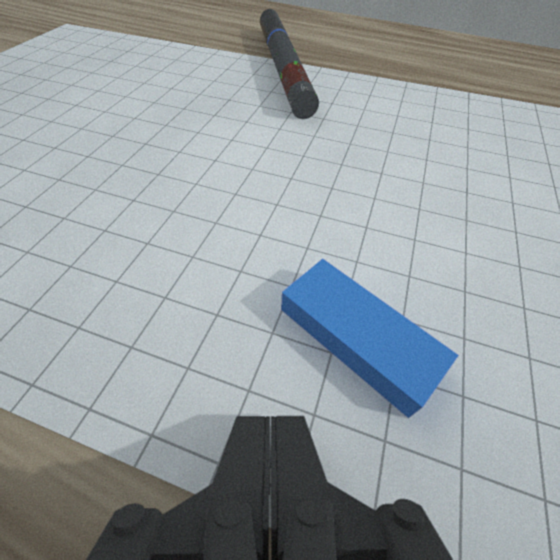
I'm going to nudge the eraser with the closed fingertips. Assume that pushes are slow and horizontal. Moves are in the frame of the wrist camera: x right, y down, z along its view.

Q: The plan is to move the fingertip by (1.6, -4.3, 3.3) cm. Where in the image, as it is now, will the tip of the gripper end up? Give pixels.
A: (317, 270)

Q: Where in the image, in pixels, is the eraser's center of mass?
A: (361, 330)

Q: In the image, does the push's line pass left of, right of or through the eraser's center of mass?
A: Left of it

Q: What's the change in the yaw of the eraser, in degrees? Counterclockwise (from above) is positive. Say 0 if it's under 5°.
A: -33

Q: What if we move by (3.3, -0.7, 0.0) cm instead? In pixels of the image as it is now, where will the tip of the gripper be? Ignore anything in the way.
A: (399, 409)
